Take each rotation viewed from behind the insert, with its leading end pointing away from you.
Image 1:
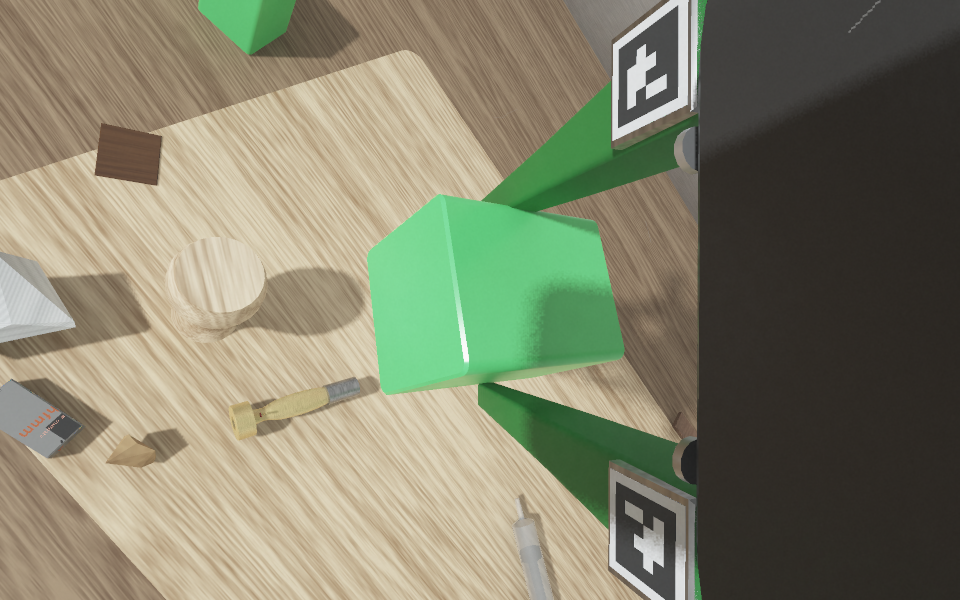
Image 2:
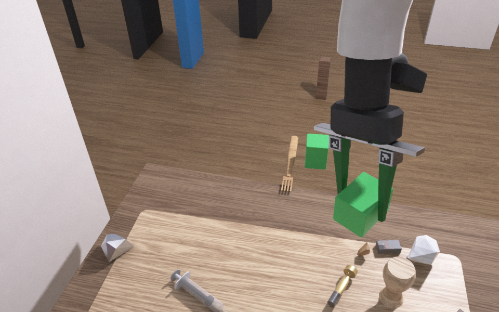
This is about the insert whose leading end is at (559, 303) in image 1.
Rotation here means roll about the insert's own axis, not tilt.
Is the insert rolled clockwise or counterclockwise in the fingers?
Counterclockwise
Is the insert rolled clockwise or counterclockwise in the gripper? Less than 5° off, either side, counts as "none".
Counterclockwise
